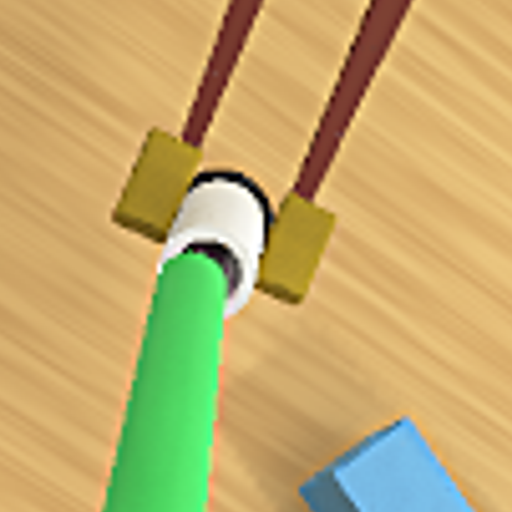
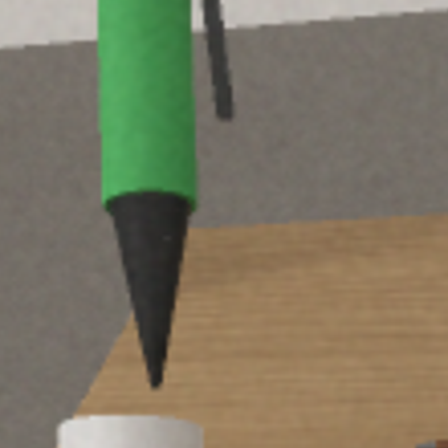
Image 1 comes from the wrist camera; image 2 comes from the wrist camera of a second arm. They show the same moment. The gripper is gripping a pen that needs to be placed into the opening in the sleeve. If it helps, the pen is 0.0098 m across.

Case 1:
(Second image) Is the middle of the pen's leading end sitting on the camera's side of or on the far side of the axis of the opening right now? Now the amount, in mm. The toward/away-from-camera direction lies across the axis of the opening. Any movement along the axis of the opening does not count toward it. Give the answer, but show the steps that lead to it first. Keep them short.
The second image: leading end at x=156, y=388, opening at x=132, y=428
The first image: leading end at x=197, y=250, opening at x=206, y=274
Let g be the gap along the axis, d the offset away from the second image's camera, and s the offset to the right in the second image
s ≈ 2.4 mm
In the second image it looks 4.1 mm out along the axis: 0.98 g - 0.18 d = 4.1
In the first image it looks -2.9 mm out along the axis: 0.29 g + 0.96 d - 0.03 s = -2.9
Solving: g = 3.5 mm, d = -4.0 mm
Final answer: camera's side, 4.0 mm
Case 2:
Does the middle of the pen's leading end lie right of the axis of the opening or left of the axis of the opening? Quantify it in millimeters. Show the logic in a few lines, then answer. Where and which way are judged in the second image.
Leading end at x=156, y=388, opening at x=132, y=428
Gap along the axis ≈ 3.5 mm
Pushed straight in, it lands at x=155, y=421
Its miss has a component of 23.6 px right
Scale that way ≈ 9.76 px/mm
Offset = 23.6 / 9.76 = 2.4 mm
Final answer: right, 2.4 mm
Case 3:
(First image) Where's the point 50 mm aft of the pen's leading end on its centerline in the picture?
x=179, y=359
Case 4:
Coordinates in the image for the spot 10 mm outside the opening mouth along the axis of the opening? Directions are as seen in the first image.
x=201, y=293
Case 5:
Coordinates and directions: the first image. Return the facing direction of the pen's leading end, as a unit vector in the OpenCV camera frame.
[-0.03, -0.46, 0.89]
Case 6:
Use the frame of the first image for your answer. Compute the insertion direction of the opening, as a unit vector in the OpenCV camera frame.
[0.01, -0.46, 0.89]
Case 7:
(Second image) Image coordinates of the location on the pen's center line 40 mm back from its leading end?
x=144, y=10
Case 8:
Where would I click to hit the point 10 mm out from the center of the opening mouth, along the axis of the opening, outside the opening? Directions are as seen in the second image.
x=133, y=334
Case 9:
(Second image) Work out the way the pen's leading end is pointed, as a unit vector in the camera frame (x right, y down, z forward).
[0.04, 1.00, -0.08]
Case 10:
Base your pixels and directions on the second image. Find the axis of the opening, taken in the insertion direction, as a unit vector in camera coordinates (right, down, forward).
[0.00, 1.00, -0.10]
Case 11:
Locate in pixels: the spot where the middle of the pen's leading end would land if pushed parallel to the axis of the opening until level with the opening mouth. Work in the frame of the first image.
x=199, y=244
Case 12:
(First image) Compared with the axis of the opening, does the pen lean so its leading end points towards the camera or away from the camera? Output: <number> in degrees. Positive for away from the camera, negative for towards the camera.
1
